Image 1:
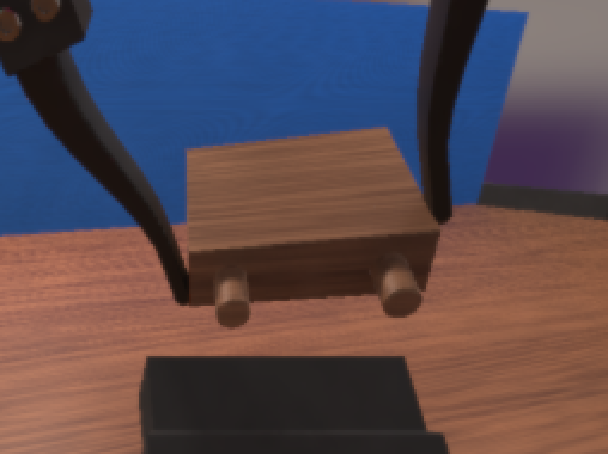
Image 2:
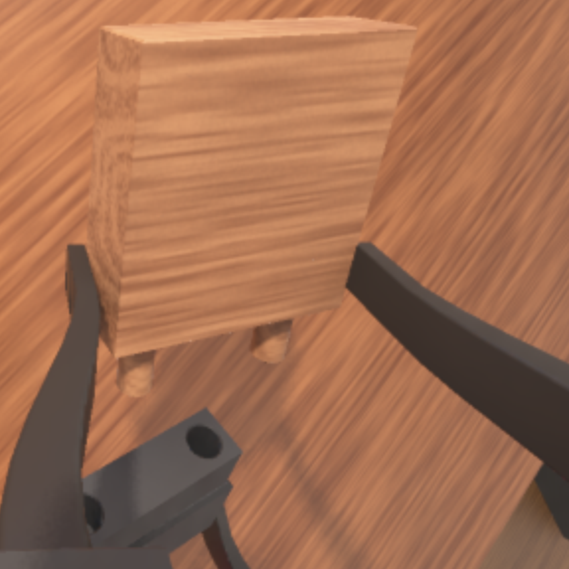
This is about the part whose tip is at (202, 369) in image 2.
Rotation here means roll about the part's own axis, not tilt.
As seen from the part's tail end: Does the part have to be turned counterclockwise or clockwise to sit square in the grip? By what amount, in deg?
Clockwise, 16.5°
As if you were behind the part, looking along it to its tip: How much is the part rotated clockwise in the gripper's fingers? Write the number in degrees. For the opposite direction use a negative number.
-16.5
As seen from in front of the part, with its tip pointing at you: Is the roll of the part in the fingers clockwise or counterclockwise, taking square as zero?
Clockwise
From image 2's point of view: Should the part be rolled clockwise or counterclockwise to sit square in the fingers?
Clockwise
